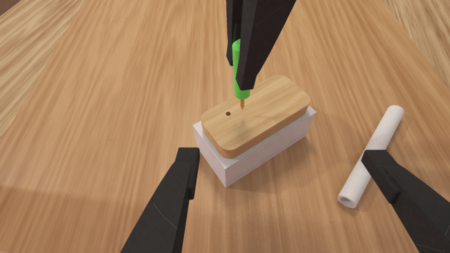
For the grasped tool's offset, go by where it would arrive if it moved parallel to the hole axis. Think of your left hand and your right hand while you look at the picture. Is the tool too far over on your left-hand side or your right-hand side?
It's too far over on the right-hand side.
